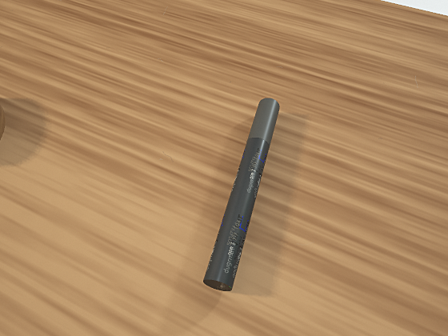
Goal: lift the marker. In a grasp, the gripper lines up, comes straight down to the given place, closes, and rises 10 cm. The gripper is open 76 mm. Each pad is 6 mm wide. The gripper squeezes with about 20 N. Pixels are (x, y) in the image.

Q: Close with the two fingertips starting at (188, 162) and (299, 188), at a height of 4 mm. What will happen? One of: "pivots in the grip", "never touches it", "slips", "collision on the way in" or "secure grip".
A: secure grip
